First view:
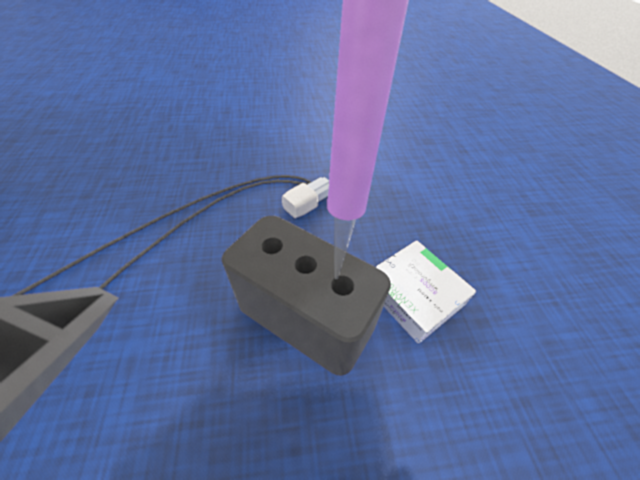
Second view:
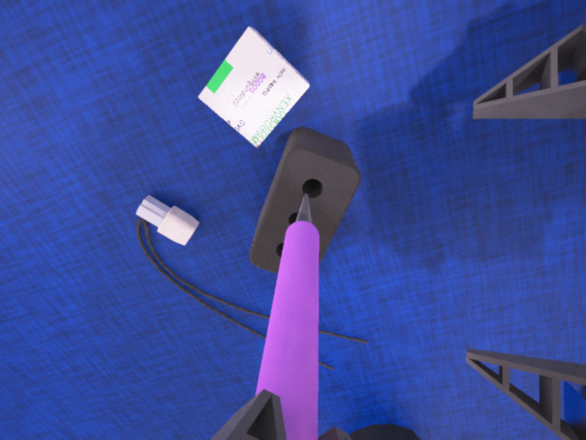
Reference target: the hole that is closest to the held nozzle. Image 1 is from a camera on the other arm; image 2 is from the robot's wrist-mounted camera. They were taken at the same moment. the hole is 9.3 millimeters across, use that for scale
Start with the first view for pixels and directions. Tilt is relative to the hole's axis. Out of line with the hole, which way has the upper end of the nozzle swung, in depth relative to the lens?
Away from the lens

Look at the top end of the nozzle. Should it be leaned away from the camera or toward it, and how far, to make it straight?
Toward the camera, 2.4 degrees

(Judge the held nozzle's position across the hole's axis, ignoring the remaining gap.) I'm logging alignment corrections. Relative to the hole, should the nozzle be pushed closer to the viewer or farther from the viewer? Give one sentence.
It should be pushed closer to the viewer.

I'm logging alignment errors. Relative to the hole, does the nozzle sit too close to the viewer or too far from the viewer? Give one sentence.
It sits too far from the viewer.
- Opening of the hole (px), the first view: [342, 285]
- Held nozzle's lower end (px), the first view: [336, 277]
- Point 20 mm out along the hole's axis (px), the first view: [347, 255]
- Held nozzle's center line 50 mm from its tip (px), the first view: [351, 173]
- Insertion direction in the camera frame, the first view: [-0.02, 0.63, 0.77]
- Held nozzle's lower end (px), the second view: [306, 195]
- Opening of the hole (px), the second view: [312, 188]
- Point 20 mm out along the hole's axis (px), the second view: [313, 207]
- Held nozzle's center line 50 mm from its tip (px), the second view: [300, 254]
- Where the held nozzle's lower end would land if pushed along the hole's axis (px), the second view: [306, 194]
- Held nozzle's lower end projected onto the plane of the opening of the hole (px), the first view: [336, 278]

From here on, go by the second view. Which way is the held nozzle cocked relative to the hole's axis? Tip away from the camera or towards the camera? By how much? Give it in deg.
Away, 0.5°
